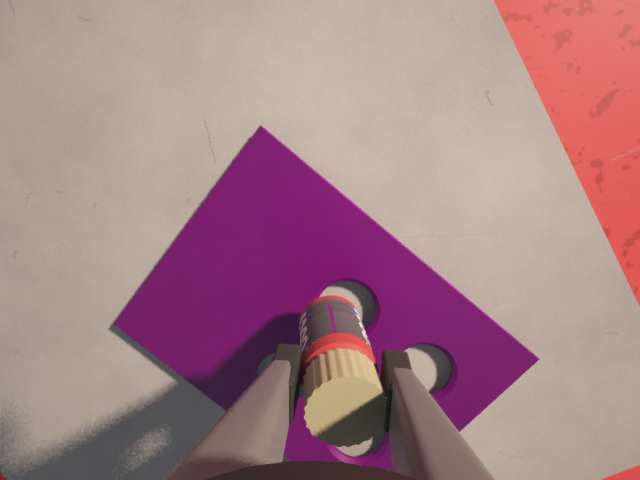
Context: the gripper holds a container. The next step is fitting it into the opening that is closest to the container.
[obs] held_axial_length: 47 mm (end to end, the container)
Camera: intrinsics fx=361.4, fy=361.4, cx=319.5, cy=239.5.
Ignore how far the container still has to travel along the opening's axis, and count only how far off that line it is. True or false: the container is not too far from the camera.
True

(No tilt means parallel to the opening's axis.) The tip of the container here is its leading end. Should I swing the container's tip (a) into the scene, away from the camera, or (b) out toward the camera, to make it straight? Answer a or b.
a

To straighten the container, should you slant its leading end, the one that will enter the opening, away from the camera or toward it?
away

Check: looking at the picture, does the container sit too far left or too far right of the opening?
Too far left

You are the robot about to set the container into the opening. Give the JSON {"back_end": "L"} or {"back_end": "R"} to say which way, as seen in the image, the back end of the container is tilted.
{"back_end": "R"}

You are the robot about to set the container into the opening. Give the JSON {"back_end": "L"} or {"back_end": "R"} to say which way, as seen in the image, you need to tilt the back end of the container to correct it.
{"back_end": "L"}
